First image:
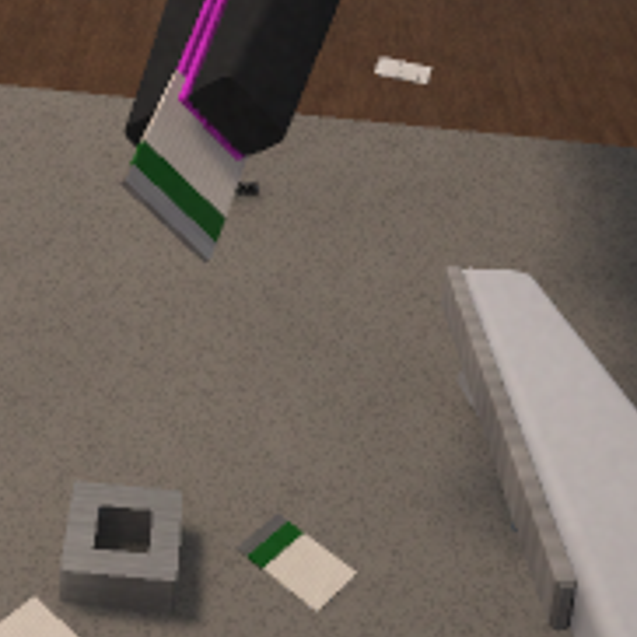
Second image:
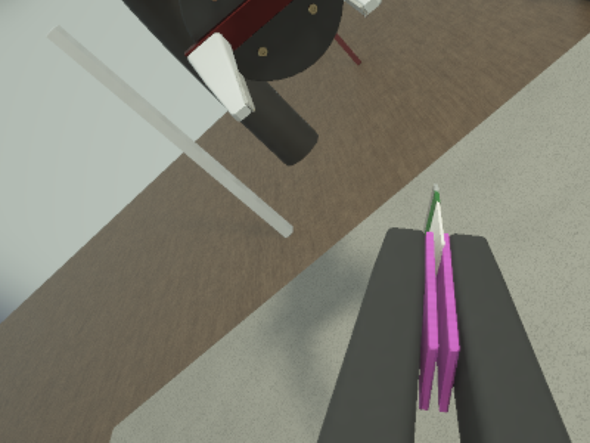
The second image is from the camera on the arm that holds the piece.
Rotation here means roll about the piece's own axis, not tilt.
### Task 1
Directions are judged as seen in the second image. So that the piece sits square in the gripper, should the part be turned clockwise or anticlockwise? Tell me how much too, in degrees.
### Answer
Anticlockwise, 5°
